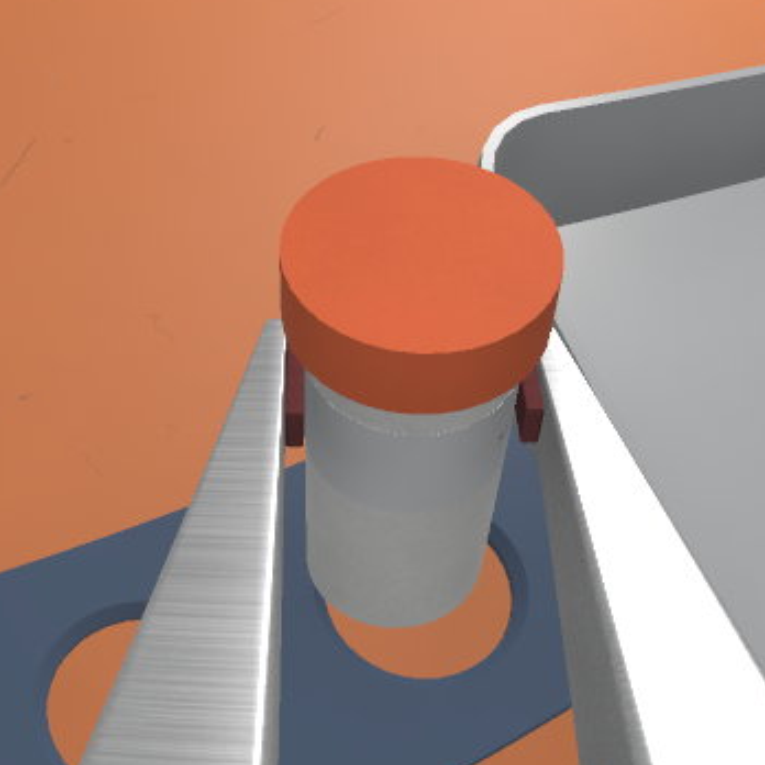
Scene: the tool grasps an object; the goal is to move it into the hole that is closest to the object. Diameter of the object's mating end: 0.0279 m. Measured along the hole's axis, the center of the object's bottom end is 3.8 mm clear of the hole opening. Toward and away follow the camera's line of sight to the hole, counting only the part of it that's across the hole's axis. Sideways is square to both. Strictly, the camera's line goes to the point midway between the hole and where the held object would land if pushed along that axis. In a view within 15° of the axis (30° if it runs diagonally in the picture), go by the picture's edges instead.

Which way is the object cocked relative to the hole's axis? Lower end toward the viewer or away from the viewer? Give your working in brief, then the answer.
Lower end at (394, 556)
50 mm back along its center line: (412, 361)
If it were straight, that would be at (472, 406)
The difference has a component of 17.2 px away from the viewer
At about 6.44 px/mm, that's 17.2 / 6.44 = 2.7 mm
Its tail end leans asin(2.7 / 50) = 3° that way, so its lower end points toward the viewer
=> Toward
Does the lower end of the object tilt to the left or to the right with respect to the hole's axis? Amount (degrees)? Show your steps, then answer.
Lower end at (394, 556)
50 mm back along its center line: (412, 361)
If it were straight, that would be at (472, 406)
The difference has a component of 74.6 px to the left
At about 7.77 px/mm, that's 74.6 / 7.77 = 9.6 mm
Its tail end leans asin(9.6 / 50) = 11° that way, so its lower end points to the right
=> 11 degrees right
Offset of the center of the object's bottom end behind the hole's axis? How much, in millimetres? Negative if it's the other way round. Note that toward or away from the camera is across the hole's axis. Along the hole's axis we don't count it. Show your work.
Lower end at (394, 556), hole at (422, 586)
Gap along the axis ≈ 3.8 mm
Pushed straight in, it lands at (389, 565)
Its miss has a component of 3.2 px away from the viewer
Scale that way ≈ 5.44 px/mm
Offset = 3.2 / 5.44 = 0.6 mm
=> +0.6
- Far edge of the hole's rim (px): (463, 513)
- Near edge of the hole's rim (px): (378, 663)
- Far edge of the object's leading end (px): (427, 500)
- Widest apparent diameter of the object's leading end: 157 px
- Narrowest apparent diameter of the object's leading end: 128 px
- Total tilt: 11 degrees
